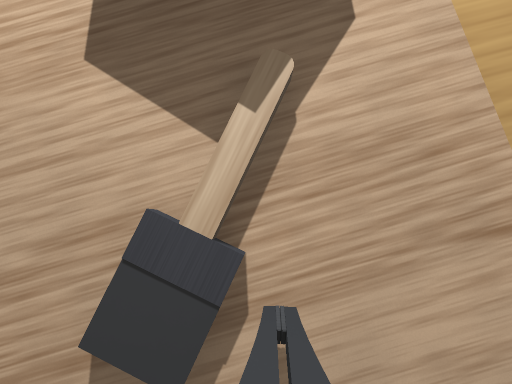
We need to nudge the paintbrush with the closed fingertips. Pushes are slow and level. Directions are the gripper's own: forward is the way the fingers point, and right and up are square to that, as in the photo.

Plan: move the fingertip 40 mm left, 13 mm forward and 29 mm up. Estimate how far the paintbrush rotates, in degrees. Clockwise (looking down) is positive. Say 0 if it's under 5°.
0
